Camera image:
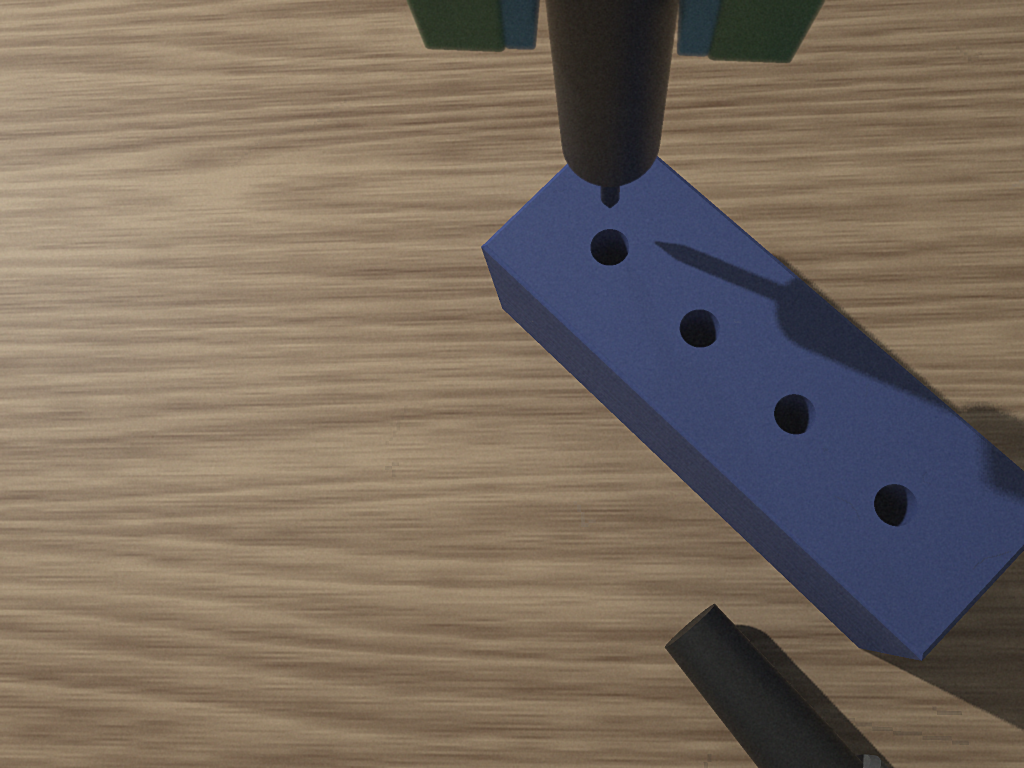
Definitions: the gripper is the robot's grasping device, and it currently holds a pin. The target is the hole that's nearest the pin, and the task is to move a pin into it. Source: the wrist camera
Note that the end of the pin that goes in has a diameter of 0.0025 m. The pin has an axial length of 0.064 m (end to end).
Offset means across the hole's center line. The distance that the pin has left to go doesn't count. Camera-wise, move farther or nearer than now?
Nearer
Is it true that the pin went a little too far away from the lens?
Yes
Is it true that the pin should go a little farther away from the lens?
No
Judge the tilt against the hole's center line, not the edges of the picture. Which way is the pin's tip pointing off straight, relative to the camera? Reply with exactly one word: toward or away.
away
